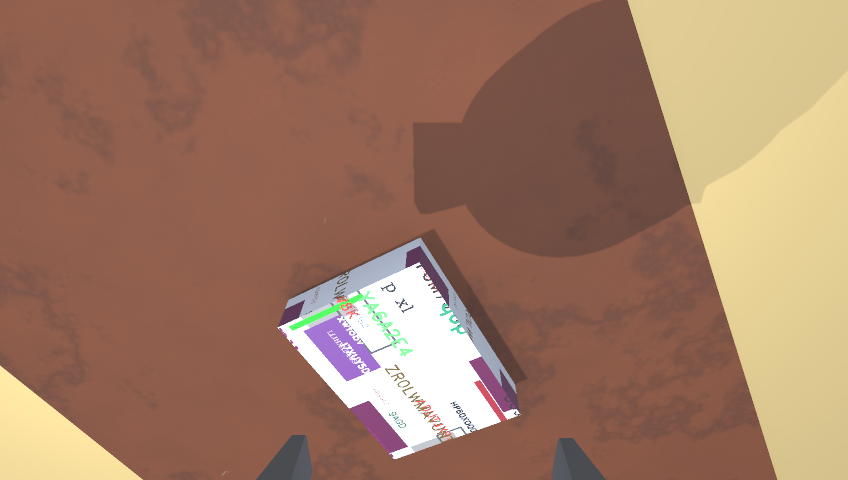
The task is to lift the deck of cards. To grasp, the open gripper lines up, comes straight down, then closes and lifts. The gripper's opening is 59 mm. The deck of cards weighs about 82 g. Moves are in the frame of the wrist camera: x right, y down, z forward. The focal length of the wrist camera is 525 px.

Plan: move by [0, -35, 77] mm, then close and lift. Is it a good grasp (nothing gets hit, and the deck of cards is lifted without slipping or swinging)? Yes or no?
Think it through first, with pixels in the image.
Open fingertips: [351, 280] and [504, 281]
Their height above the table: 10 mm
Way in: a finger hits the deck of cards at [350, 303].
Answer: No

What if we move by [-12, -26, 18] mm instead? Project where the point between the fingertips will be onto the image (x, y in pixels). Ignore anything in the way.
[385, 330]
